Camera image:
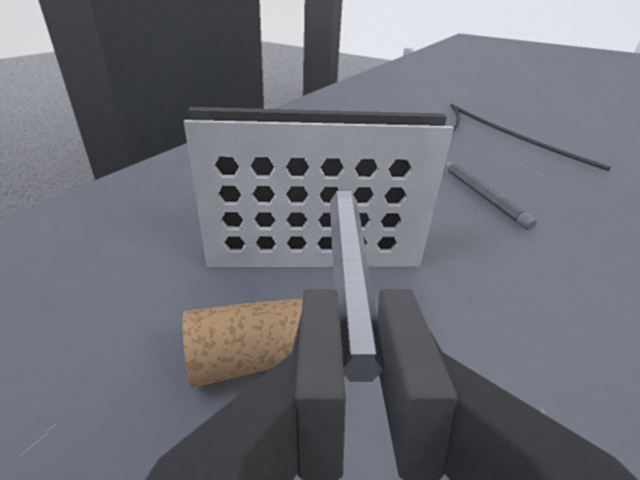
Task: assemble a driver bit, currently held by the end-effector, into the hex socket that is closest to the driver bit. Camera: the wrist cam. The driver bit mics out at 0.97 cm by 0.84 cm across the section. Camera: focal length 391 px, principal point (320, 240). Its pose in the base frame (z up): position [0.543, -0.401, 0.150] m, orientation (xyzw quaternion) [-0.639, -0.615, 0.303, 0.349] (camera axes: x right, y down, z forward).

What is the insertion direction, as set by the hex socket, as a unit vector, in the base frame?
[-1.00, 0.00, 0.00]
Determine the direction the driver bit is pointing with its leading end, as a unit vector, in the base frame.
[-1.00, 0.06, -0.04]
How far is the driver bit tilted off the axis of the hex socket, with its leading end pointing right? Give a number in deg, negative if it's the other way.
3
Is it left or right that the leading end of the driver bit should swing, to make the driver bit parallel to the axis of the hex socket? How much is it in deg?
3° left
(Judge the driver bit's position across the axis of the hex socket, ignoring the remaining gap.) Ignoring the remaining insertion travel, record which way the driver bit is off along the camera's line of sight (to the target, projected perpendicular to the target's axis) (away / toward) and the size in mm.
Toward, 0.8 mm
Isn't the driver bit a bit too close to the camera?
Yes
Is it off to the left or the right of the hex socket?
right
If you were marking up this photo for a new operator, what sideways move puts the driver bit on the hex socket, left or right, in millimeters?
Left, 1.7 mm
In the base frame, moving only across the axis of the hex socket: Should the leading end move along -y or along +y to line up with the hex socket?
-y
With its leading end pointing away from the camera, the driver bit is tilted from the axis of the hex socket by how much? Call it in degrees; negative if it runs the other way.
3
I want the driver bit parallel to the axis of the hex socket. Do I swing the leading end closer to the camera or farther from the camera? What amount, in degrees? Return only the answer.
3° closer
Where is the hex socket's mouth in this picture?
(332, 168)
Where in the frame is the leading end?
(343, 200)
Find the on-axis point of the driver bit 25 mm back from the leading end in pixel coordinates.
(347, 238)
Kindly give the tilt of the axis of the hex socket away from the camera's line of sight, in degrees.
25
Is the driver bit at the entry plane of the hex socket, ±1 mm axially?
no
